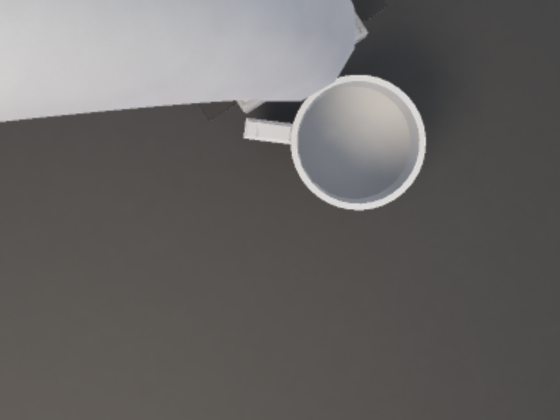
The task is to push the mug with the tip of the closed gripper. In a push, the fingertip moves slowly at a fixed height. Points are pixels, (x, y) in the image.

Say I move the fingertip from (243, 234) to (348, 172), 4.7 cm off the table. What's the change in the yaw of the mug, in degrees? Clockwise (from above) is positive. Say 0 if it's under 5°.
-13
